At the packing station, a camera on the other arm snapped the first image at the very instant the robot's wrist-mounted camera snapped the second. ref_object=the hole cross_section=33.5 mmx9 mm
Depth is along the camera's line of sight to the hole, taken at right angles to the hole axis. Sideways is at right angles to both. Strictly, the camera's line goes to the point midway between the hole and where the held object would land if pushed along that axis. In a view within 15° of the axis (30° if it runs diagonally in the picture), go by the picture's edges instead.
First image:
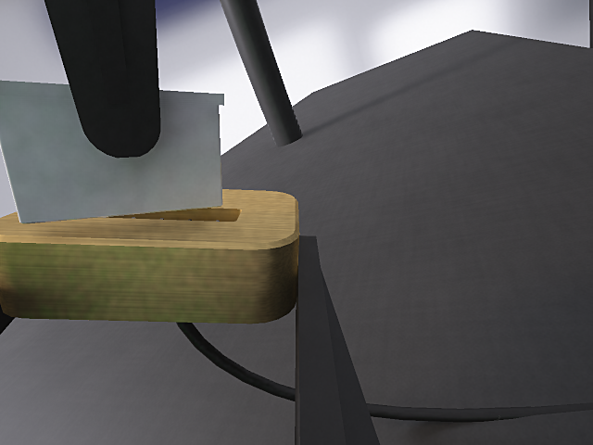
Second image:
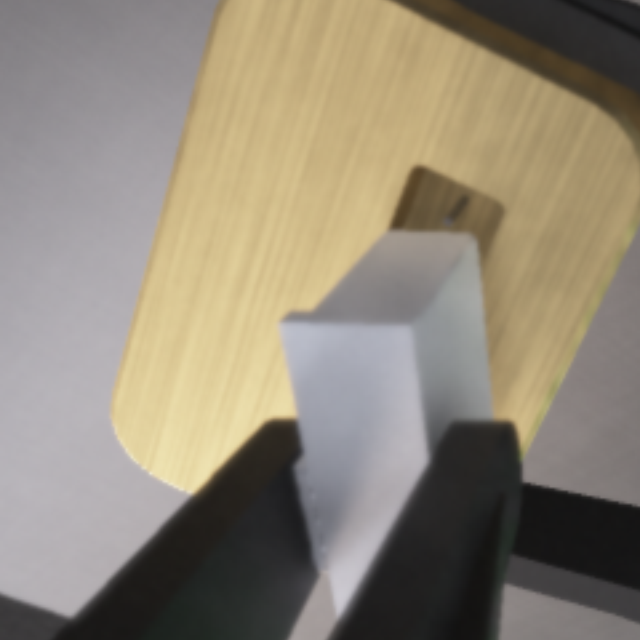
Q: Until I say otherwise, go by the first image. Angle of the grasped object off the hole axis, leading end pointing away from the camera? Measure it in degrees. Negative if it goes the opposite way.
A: 0

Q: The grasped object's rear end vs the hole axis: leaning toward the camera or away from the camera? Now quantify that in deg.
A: 0°

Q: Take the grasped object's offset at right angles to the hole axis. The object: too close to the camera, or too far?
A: Too close

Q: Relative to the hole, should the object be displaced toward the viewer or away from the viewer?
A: Away from the viewer

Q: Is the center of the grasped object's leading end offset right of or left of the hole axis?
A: left

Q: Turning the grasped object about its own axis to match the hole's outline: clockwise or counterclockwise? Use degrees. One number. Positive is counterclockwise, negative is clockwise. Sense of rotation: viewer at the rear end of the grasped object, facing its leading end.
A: -25
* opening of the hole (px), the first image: [160, 212]
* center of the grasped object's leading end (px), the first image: [133, 208]
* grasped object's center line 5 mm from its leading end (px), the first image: [129, 182]
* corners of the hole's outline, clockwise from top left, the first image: [67, 216], [92, 203], [242, 209], [236, 221]
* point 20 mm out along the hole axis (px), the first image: [150, 113]
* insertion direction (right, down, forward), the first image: [-0.04, 0.94, 0.34]
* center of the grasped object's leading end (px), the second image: [447, 391]
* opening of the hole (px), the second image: [401, 331]
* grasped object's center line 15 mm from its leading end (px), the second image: [402, 478]
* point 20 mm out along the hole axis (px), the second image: [327, 440]
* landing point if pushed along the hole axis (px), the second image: [454, 378]
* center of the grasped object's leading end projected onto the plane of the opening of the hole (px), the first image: [134, 221]
